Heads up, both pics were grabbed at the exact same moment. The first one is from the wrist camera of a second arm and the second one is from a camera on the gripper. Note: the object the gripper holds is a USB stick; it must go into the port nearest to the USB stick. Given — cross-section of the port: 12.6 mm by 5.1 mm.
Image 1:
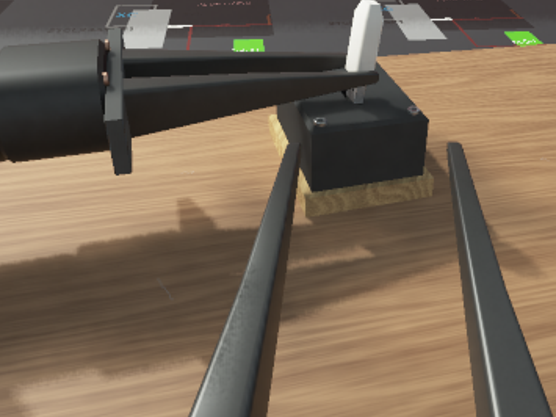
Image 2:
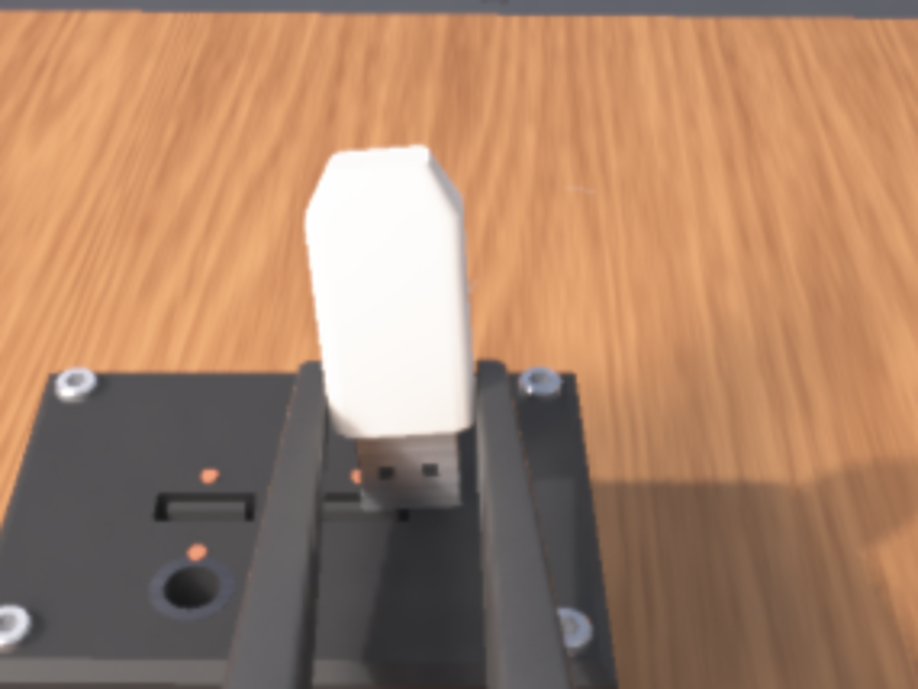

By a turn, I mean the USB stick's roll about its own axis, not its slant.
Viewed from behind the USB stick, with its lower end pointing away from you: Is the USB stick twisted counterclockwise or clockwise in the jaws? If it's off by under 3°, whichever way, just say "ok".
ok
